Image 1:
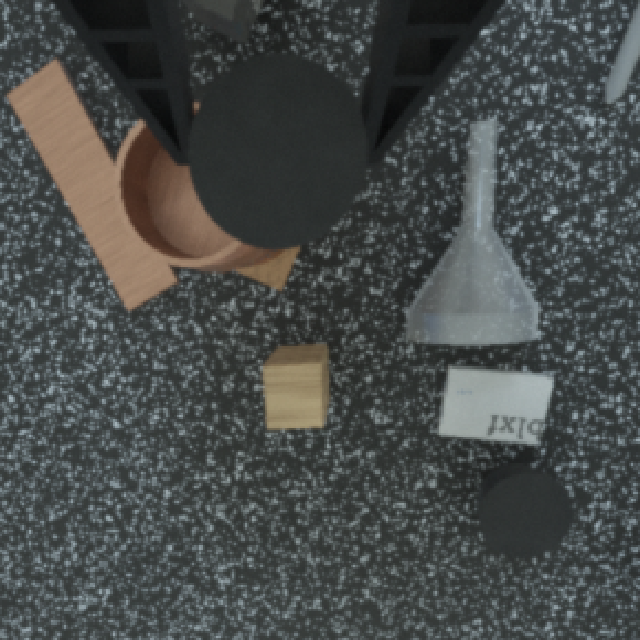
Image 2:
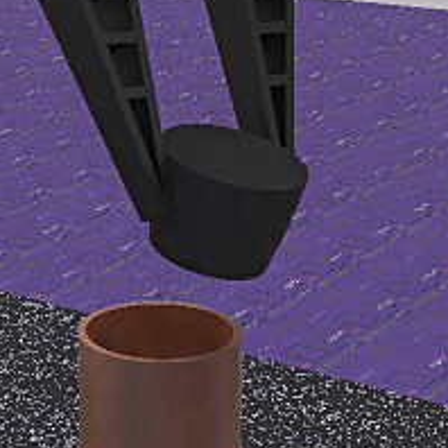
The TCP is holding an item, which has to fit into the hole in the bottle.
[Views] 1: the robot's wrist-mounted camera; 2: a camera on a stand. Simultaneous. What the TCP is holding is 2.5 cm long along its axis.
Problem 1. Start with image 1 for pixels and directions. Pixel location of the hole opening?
(187, 187)

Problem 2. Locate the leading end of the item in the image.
(276, 139)

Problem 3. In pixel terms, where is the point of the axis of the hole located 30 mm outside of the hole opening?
(157, 177)

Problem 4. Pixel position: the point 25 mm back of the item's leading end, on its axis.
(277, 157)

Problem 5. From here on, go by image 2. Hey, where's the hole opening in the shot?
(158, 330)

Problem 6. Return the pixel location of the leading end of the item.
(207, 250)

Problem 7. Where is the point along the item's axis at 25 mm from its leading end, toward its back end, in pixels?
(233, 157)

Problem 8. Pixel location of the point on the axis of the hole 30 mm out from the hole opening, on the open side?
(157, 207)

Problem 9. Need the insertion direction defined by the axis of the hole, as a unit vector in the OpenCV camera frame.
[0.05, 0.97, 0.24]

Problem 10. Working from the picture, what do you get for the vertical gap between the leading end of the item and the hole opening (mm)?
12.0 mm

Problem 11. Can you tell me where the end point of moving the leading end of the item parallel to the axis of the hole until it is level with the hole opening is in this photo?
(207, 296)

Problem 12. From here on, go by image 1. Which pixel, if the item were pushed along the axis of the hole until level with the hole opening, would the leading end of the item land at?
(281, 145)

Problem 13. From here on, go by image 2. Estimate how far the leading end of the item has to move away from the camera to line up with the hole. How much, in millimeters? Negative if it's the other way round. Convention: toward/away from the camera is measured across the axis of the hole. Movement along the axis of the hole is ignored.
-22.2

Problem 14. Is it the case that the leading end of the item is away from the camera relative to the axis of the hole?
Yes

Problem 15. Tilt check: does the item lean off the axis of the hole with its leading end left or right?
Left

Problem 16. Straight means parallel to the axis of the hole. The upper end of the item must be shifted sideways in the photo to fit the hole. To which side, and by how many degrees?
Left, 14°

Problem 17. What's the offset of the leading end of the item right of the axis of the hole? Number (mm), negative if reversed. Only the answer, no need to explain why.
+11.5

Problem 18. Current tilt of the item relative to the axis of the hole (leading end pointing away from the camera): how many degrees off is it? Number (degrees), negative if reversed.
+6

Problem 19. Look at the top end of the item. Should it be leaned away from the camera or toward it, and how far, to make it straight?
Away from the camera, 6 degrees

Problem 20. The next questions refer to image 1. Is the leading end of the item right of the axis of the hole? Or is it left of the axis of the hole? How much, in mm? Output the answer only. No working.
Right, 23.3 mm
